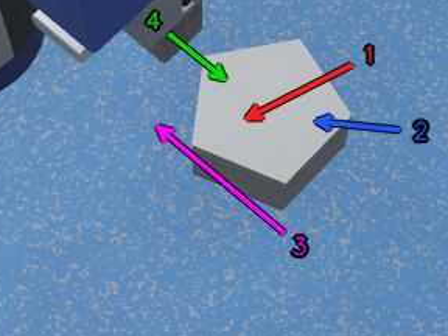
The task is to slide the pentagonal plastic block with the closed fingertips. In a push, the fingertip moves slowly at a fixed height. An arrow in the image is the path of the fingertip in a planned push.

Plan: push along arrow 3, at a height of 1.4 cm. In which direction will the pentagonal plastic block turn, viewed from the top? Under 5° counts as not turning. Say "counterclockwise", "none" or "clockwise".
clockwise
